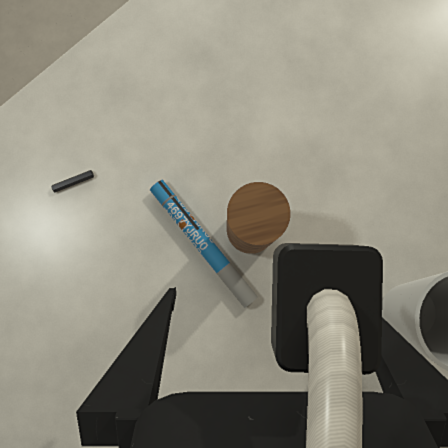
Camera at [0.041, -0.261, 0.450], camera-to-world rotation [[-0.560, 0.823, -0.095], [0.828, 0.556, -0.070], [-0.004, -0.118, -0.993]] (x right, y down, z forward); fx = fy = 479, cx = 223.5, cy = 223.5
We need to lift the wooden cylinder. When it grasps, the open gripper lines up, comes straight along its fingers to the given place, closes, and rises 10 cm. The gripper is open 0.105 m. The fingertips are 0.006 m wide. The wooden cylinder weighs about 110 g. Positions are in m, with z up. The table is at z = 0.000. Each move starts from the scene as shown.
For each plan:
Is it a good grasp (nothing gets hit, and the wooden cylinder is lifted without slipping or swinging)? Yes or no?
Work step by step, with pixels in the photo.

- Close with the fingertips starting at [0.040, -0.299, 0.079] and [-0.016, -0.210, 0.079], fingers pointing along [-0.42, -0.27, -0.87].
Open fingertips: [186, 253] and [322, 257]
Their height above the table: 0.079 m
Way in: clear.
Between the pads: nothing. They close 0.004 m to the side of it.
Answer: No

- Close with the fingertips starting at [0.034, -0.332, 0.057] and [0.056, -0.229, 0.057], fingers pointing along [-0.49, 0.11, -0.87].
Open fingertips: [160, 226] and [248, 319]
Their height above the table: 0.057 m
Way in: clear.
Between the pads: nothing. They close 0.039 m to the side of it.
Answer: No

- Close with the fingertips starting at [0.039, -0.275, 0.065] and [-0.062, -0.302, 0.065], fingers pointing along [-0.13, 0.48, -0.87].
Open fingertips: [213, 269] and [255, 148]
Their height above the table: 0.065 m
Way in: clear.
The fingers overlap it by 0.013 m from their tips.
They meet a corner or a slope.
That's too steep for friction to hold.
Answer: No

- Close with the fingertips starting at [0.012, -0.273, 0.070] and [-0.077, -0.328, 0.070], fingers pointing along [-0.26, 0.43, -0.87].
Open fingertips: [233, 243] and [239, 115]
Their height above the table: 0.070 m
Way in: clear.
The fingers overlap it by 0.018 m from their tips.
They only catch its edge, so the first finger pushes it aside.
Answer: No

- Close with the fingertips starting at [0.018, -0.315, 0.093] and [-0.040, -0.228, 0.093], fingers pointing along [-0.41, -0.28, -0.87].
Open fingertips: [183, 216] and [323, 216]
Their height above the table: 0.093 m
Way in: clear.
The fingers overlap it by 0.021 m from their tips.
Width at the pads: 0.045 m
Once gripped, the pads press on it head-on.
Weight: about 110 g
Center of mass: [254, 222]
The pads can hold that.
Answer: Yes

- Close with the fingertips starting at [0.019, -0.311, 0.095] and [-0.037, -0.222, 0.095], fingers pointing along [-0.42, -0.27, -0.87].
Open fingertips: [188, 219] and [328, 223]
Their height above the table: 0.095 m
Way in: clear.
The fingers overlap it by 0.019 m from their tips.
Width at the pads: 0.045 m
Once gripped, the pads press on it about 5° from head-on.
Weight: about 110 g
Center of mass: [254, 222]
The pads can hold that.
Answer: Yes
